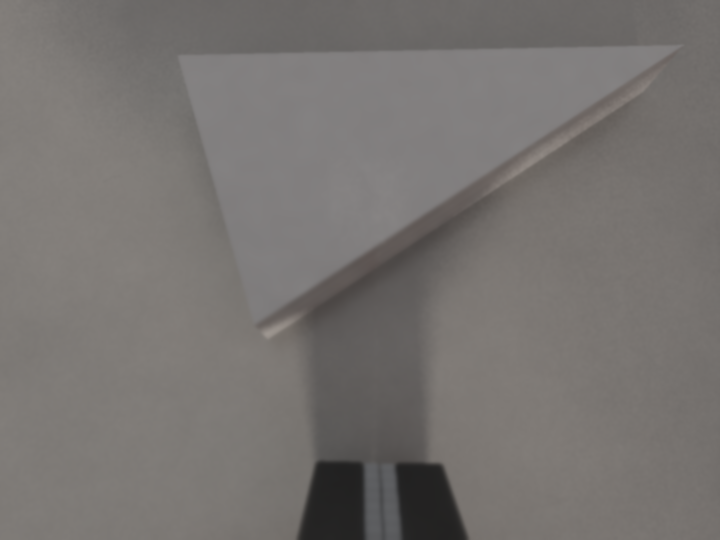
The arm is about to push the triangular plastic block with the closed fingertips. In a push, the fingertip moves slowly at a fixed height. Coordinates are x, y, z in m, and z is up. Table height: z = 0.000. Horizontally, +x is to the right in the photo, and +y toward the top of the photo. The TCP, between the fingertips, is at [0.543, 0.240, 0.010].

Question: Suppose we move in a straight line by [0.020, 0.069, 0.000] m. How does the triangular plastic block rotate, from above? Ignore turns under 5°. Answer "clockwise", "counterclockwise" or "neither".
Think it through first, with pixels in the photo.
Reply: The push goes from [377, 512] to [496, 66].
In the photo, it goes mostly up.
The center of mass is at [376, 153]. Projected to the push's height, it's at [377, 146].
The push's line passes right of the center of mass.
Pushing up, right of the center of mass, turns it counterclockwise.
Answer: counterclockwise

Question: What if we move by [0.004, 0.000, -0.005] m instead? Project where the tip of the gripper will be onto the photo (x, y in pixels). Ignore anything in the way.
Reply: [401, 507]
